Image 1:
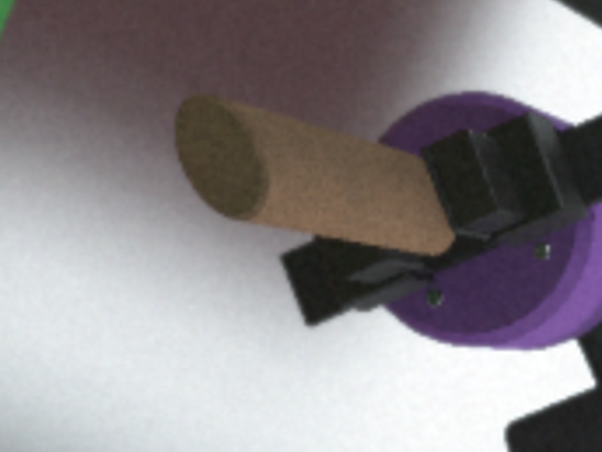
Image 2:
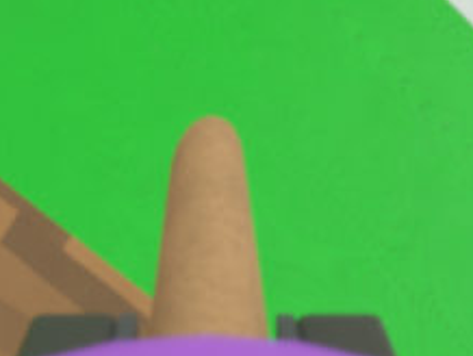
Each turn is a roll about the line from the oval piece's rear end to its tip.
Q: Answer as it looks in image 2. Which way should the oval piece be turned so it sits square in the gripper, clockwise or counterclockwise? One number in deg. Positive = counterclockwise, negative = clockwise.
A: 8

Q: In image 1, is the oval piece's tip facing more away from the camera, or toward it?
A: Toward

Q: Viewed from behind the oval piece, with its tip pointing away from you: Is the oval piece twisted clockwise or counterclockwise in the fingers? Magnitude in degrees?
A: Clockwise, 8°

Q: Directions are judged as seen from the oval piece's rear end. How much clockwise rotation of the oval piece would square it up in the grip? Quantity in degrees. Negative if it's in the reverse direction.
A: -8

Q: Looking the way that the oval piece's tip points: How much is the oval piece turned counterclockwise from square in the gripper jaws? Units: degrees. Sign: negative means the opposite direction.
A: -8
